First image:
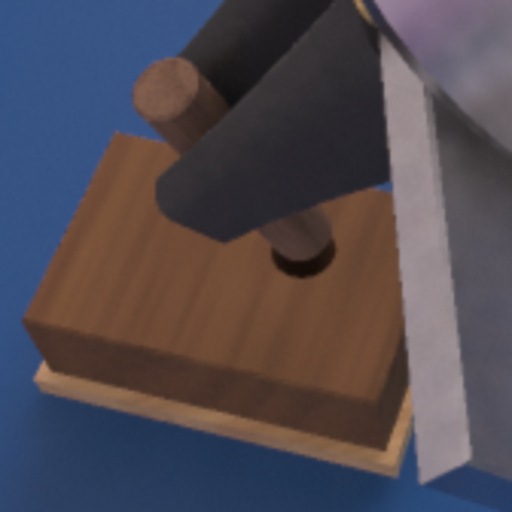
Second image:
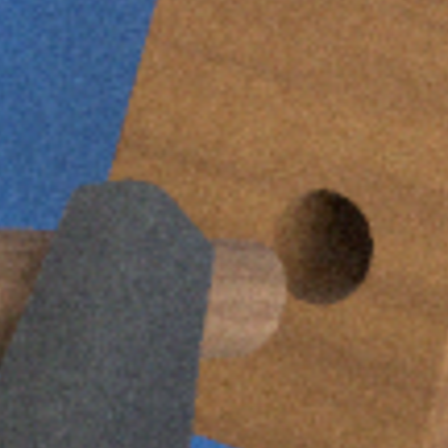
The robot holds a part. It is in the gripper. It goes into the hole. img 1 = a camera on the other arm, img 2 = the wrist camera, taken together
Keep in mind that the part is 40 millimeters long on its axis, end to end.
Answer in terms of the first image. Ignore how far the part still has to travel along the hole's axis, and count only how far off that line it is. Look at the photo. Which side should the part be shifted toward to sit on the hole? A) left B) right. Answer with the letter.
A
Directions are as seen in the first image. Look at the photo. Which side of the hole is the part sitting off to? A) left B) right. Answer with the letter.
B
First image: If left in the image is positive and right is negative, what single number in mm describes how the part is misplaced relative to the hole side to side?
-0.7 mm
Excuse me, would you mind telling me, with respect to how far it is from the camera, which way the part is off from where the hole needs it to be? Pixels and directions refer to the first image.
Too near the camera
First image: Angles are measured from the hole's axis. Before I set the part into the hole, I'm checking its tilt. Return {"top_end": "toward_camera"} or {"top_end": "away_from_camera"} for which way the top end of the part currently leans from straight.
{"top_end": "toward_camera"}
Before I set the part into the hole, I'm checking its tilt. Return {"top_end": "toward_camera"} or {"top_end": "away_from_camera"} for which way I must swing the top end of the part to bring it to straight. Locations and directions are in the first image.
{"top_end": "away_from_camera"}
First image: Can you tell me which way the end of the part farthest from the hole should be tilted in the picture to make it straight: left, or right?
Right
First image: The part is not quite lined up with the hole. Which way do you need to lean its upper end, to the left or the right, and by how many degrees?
To the right, 16.9°
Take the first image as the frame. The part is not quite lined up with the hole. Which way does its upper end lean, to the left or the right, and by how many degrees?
To the left, 16.9°
